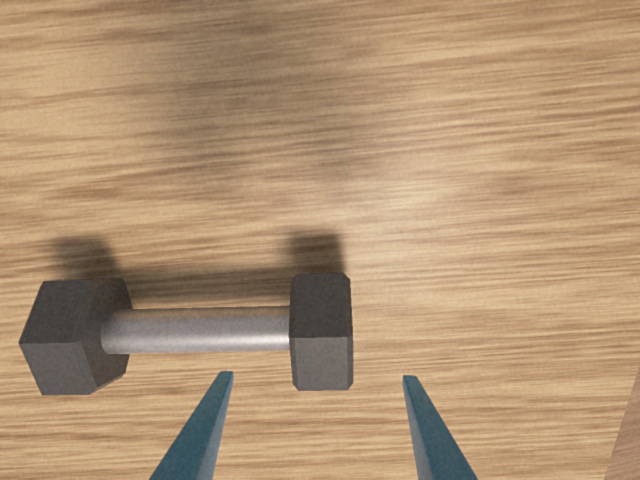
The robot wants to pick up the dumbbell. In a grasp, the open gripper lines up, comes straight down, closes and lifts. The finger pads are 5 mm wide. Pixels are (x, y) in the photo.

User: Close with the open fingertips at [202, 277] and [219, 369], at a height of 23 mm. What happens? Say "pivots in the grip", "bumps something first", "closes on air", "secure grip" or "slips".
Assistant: secure grip
